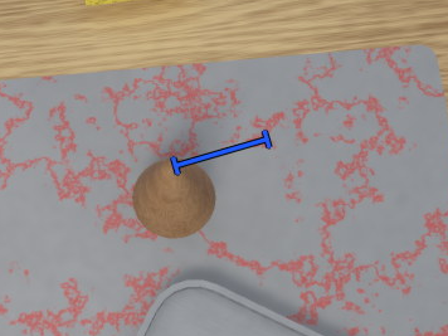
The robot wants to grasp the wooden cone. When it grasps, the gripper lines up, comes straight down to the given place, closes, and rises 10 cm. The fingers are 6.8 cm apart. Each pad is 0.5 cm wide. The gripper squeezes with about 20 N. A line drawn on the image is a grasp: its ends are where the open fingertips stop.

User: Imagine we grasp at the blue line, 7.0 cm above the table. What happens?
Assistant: A finger hits the wooden cone on the way in.
